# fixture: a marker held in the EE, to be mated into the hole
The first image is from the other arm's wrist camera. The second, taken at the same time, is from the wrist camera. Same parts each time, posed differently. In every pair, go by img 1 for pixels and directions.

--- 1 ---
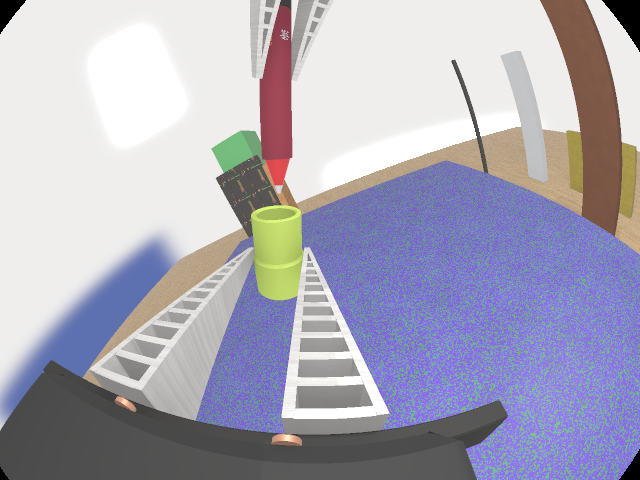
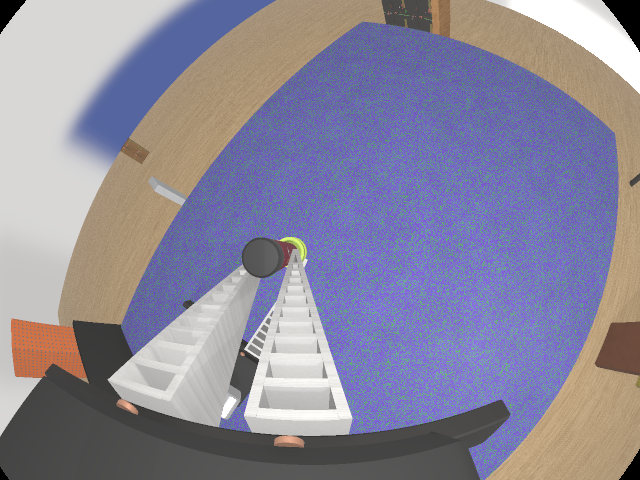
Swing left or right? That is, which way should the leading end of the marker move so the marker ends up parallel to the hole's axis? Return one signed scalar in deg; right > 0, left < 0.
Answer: 0

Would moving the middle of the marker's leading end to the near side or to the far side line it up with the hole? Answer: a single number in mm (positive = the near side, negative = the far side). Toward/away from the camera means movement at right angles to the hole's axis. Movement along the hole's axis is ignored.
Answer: 1.1

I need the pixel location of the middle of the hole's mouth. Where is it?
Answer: [275, 212]

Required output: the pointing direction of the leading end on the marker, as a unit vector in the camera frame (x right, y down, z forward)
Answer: [0.01, 0.88, 0.47]

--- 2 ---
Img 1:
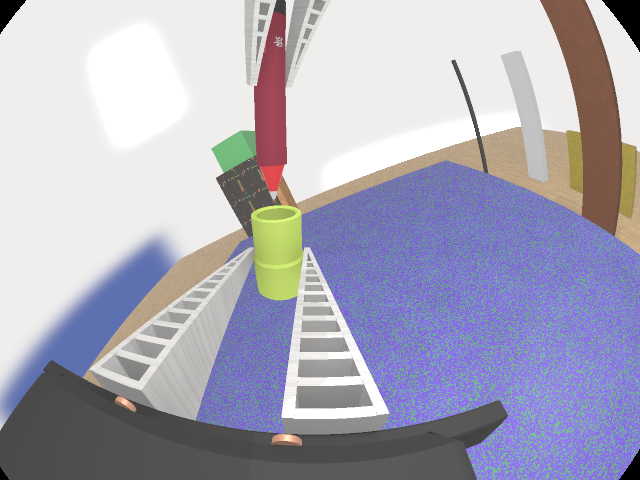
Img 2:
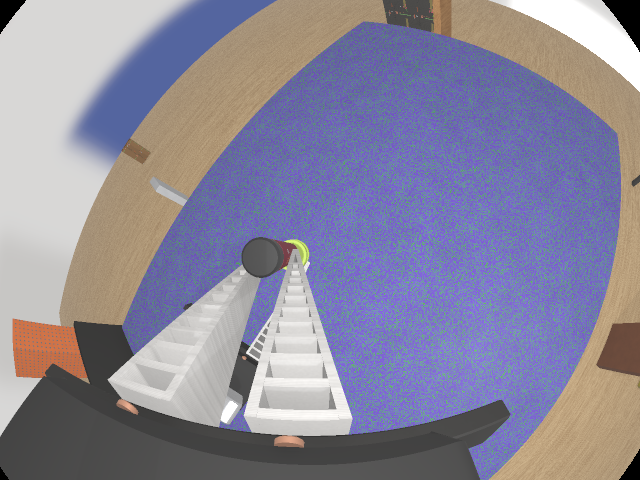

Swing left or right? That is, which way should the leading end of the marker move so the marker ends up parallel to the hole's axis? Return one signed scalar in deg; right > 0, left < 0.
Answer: 0

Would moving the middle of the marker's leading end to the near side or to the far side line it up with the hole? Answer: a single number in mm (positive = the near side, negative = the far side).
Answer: 2.6

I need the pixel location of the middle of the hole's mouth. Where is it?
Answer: [275, 212]

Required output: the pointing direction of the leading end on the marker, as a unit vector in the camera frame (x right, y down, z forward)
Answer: [0.00, 0.88, 0.47]
